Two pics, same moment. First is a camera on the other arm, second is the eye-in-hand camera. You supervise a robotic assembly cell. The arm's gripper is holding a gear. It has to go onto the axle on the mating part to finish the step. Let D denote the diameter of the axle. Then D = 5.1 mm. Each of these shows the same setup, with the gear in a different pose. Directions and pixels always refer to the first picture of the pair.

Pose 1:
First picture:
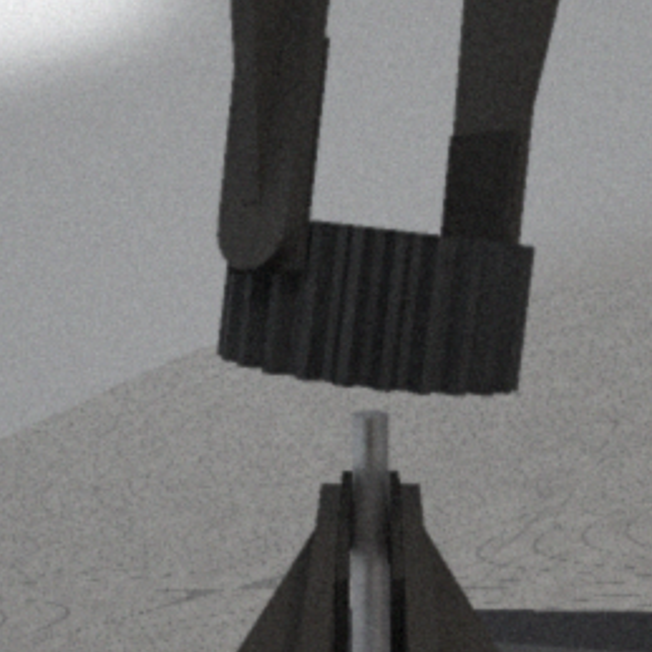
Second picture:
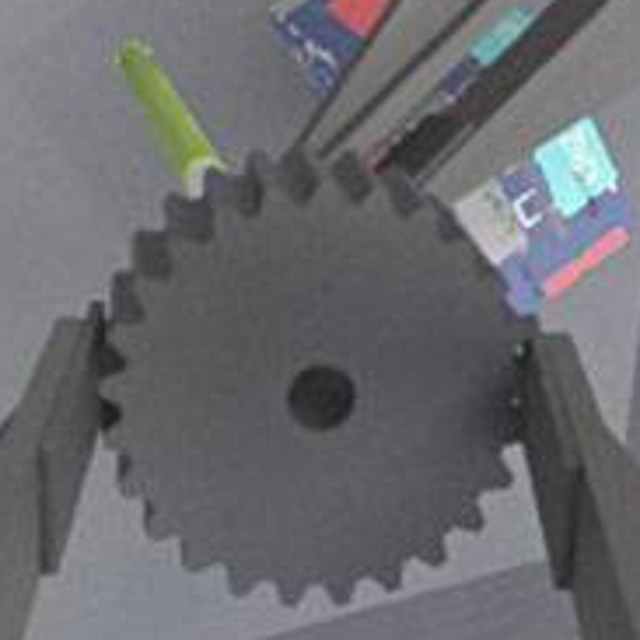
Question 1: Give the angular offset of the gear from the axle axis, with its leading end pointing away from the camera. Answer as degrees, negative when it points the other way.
-2.2
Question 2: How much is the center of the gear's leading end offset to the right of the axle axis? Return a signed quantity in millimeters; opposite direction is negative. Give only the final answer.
0
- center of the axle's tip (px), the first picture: [370, 413]
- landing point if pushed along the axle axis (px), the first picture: [367, 413]

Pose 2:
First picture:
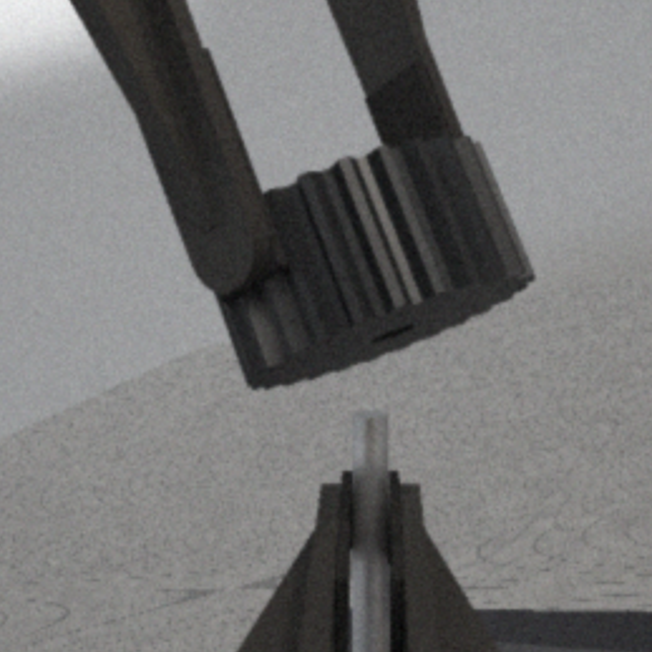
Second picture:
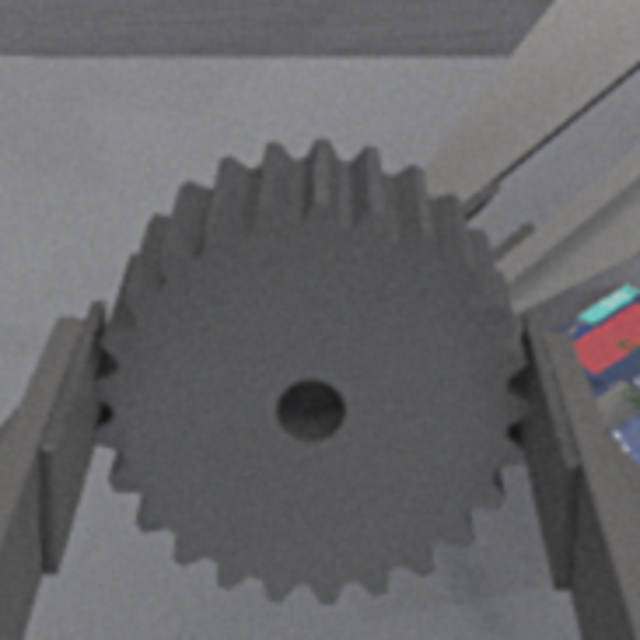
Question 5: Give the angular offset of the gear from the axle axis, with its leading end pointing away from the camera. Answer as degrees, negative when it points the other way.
-15.7
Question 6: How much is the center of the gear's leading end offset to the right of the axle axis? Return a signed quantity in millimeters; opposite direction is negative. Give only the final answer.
3
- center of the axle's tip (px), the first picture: [370, 413]
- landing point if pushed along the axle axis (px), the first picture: [393, 417]
